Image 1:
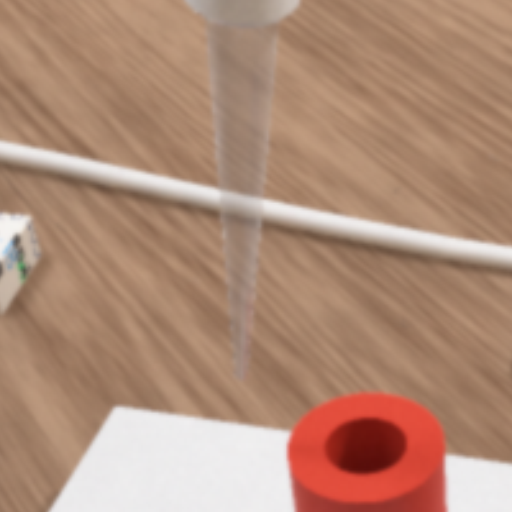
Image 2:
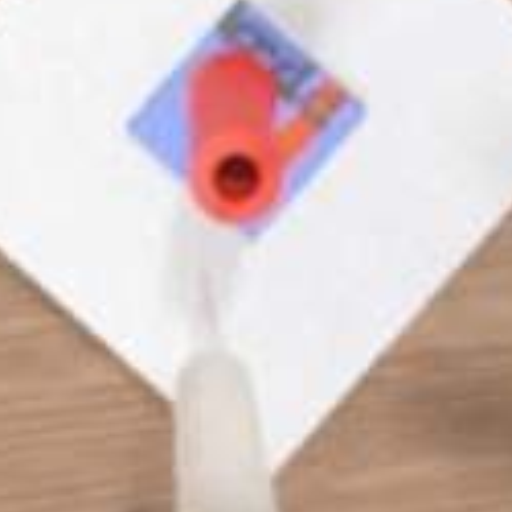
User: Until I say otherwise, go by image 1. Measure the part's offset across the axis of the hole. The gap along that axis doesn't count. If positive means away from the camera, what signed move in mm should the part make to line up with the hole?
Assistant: -3.0 mm
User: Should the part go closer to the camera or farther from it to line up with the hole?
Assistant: Closer
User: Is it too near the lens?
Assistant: No
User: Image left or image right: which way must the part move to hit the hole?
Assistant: Image right
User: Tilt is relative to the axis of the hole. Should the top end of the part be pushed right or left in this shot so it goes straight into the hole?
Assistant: Left.
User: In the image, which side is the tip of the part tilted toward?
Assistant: Left
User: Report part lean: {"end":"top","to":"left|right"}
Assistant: {"end":"top","to":"right"}
